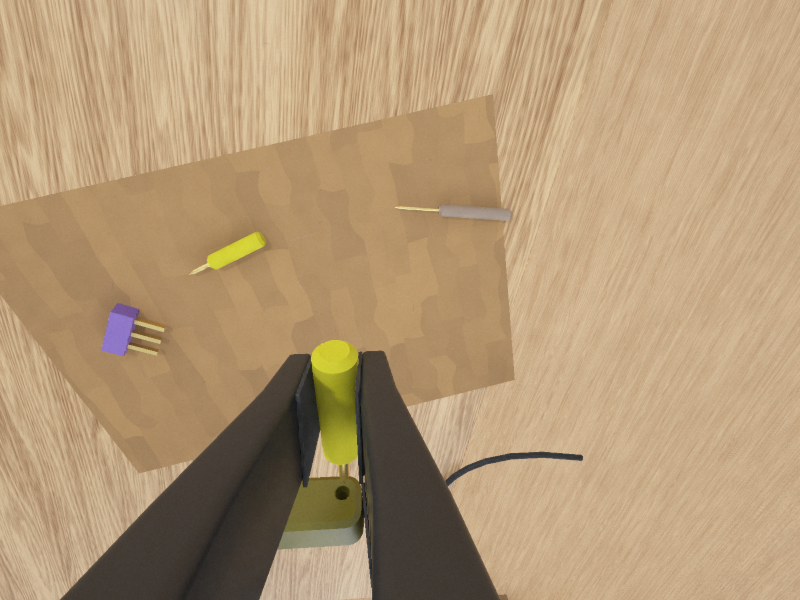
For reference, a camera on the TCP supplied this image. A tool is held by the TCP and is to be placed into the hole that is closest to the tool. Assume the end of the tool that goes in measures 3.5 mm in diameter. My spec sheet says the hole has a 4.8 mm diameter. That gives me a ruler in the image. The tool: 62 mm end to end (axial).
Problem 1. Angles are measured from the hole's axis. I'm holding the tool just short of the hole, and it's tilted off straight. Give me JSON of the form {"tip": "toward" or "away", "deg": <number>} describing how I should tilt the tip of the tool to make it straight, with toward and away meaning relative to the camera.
{"tip": "away", "deg": 6}
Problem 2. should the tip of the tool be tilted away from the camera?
yes
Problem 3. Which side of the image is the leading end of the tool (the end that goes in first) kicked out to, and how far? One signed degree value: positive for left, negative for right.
3°
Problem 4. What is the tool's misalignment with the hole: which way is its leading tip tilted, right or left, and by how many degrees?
Left, 3 degrees
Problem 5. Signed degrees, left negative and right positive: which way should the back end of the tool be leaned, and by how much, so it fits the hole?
-3°
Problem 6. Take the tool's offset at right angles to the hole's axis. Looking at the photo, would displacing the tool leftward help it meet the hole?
Yes
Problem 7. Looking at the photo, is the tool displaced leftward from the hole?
No
